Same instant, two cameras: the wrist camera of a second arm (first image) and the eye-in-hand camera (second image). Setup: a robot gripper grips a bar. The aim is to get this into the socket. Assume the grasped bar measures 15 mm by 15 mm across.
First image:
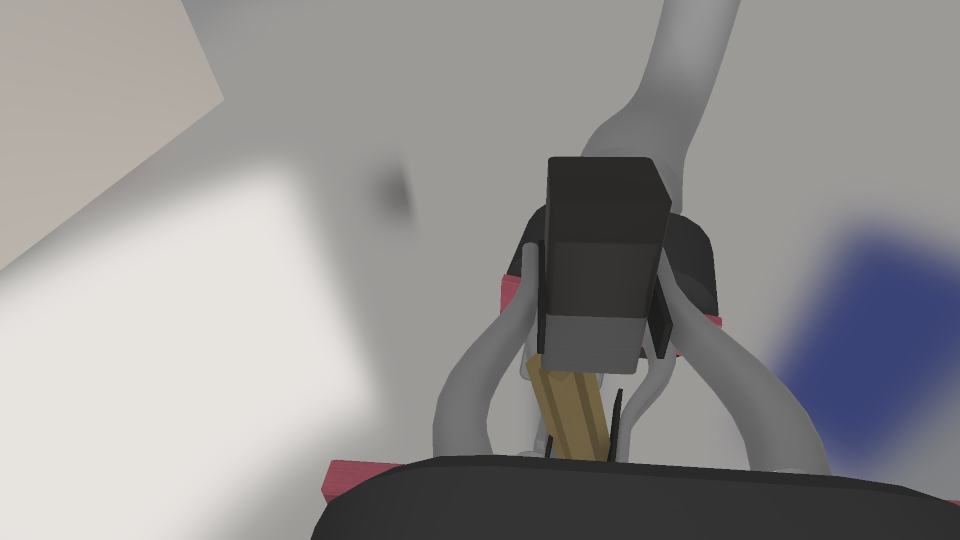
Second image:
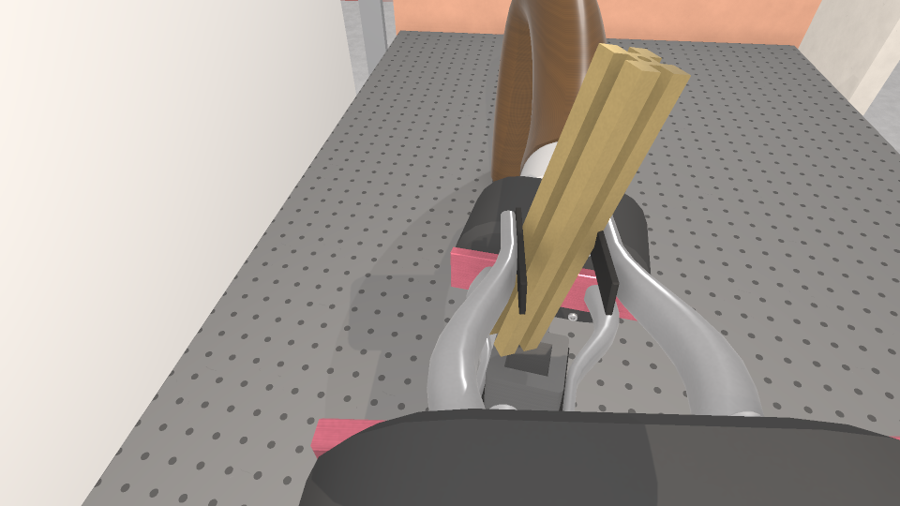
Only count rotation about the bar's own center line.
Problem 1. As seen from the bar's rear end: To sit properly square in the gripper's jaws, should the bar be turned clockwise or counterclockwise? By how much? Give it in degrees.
Clockwise, 28 deg
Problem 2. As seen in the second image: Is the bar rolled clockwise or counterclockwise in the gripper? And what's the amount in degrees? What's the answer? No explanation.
Counterclockwise, 28 deg
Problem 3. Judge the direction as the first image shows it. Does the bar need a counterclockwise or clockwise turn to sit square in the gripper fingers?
Counterclockwise
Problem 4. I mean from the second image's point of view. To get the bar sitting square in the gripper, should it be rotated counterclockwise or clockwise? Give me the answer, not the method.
Clockwise
